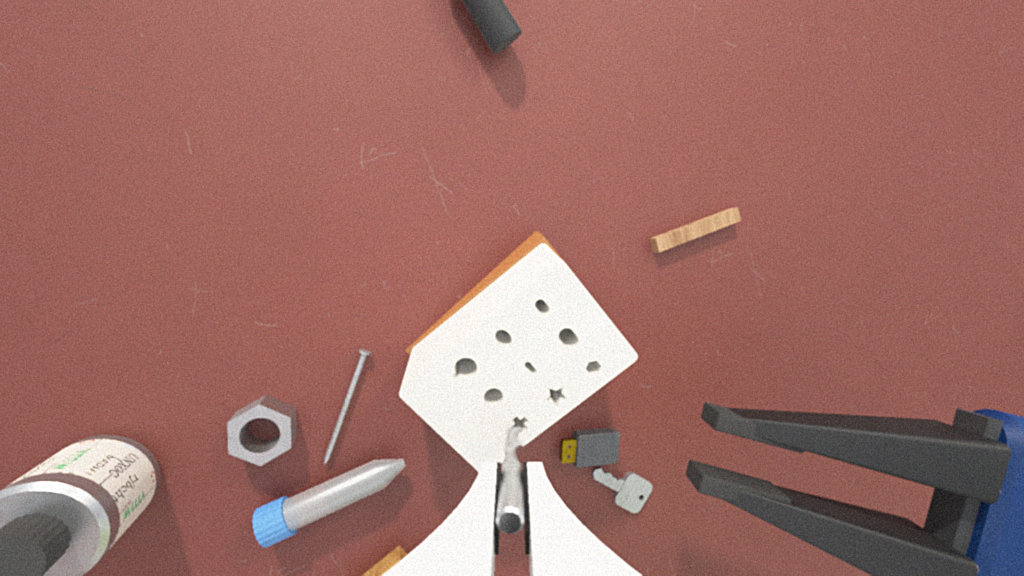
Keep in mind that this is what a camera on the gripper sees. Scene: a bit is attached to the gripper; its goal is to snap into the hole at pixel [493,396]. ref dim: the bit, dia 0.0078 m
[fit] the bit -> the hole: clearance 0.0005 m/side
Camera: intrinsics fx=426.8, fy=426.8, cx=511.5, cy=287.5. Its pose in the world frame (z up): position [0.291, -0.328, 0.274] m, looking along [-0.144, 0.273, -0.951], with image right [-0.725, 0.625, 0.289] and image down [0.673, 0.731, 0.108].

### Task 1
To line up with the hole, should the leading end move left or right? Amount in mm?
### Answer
7.0 mm left
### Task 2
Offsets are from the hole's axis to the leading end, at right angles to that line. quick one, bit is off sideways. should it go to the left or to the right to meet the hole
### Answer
to the left
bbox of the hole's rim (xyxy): [483, 388, 503, 405]
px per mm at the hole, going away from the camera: 2.0
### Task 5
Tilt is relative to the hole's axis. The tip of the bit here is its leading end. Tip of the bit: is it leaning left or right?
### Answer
Right.
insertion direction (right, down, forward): [-0.10, -0.27, 0.96]
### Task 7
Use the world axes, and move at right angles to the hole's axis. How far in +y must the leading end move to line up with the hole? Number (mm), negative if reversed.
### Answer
-17.6
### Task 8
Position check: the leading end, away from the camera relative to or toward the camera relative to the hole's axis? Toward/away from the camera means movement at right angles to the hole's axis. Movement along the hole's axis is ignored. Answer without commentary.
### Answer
away
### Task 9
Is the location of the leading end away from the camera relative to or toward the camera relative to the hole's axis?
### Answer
away
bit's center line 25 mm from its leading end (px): (513, 453)
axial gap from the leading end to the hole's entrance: 3.2 mm
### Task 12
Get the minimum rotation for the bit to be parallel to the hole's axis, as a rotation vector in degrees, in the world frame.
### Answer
[-15, 4, 4]
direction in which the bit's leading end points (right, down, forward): [0.02, -0.02, 1.00]
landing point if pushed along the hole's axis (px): (513, 426)
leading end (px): (514, 430)
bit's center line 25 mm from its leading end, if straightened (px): (521, 468)
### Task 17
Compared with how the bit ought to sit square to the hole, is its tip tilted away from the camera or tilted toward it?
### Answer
Away from the camera
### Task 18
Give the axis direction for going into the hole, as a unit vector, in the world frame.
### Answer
[-0.25, 0.00, -0.97]
